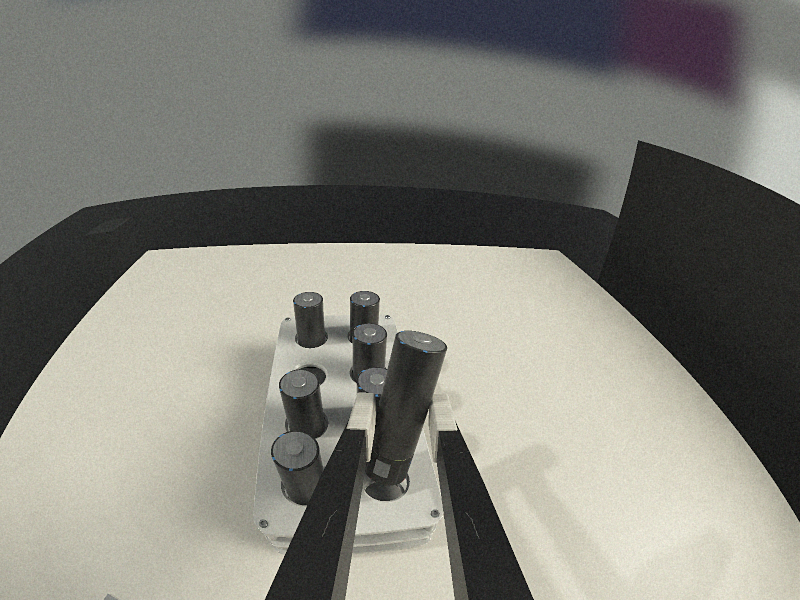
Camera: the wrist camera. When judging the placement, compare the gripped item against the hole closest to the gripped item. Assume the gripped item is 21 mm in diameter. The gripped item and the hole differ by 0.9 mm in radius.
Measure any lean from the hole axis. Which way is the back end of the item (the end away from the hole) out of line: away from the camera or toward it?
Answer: Away from the camera

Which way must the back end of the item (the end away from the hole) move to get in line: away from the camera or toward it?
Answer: Toward it

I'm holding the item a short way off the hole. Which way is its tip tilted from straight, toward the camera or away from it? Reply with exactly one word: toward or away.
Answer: toward

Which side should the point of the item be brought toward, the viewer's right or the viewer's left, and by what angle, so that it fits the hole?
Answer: The viewer's right, 8°

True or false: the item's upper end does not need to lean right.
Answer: true

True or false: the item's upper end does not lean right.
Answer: false
